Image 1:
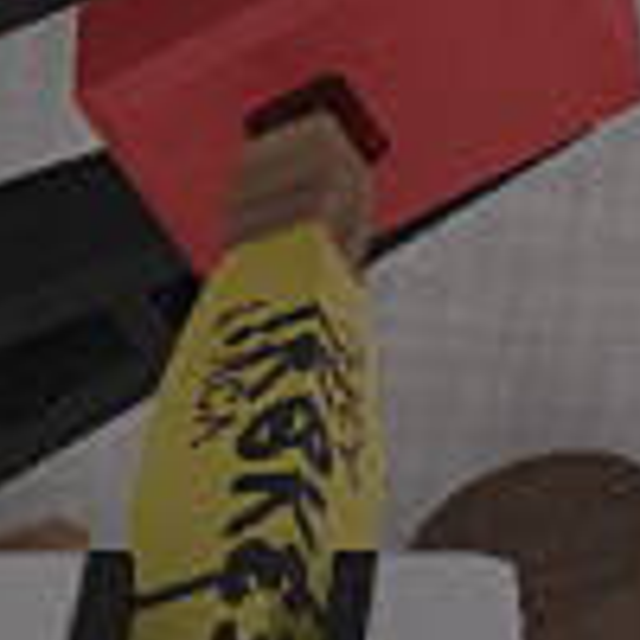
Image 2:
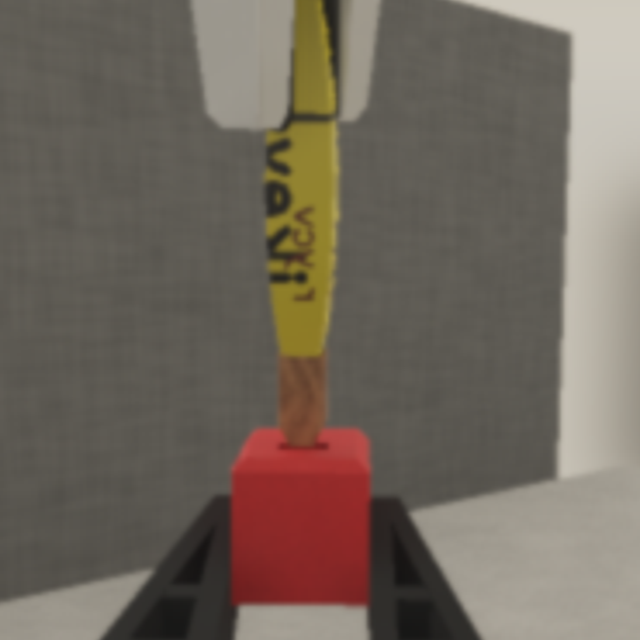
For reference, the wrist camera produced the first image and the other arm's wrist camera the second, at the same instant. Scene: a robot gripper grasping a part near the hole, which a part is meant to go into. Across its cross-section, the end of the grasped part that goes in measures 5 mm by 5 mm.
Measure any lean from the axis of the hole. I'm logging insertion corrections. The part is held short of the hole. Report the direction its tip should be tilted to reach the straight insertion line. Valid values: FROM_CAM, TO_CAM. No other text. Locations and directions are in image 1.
FROM_CAM
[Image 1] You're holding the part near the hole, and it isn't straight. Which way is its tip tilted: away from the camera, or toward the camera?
toward
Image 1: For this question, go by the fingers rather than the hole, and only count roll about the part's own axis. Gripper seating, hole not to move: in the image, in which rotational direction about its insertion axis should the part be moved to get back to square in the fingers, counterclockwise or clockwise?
Clockwise
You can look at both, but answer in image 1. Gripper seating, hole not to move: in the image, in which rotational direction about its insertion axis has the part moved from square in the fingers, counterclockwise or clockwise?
Counterclockwise
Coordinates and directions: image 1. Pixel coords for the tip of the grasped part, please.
(313, 139)
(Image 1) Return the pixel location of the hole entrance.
(316, 136)
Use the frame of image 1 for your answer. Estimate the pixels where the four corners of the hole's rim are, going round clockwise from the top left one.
(235, 119), (337, 67), (395, 153), (295, 204)
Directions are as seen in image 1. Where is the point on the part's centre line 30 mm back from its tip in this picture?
(250, 548)
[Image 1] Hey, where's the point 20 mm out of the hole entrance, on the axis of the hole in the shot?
(323, 370)
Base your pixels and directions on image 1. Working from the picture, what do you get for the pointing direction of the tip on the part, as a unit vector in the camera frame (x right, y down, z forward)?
[0.00, -0.53, 0.85]
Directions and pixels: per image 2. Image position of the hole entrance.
(303, 446)
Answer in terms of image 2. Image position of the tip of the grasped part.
(302, 443)
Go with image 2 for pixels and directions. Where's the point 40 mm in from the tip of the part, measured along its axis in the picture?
(303, 69)
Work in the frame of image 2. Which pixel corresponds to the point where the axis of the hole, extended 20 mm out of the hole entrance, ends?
(303, 265)
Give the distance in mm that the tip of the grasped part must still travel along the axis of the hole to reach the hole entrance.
0.3 mm
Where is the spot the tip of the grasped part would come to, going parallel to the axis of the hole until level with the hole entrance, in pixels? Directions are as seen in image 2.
(302, 446)
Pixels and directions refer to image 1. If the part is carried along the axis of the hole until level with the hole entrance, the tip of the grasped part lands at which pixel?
(313, 135)
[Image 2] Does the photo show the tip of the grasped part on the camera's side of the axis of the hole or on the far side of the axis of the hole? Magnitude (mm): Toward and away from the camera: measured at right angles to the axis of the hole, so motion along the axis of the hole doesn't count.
camera's side, 0.1 mm
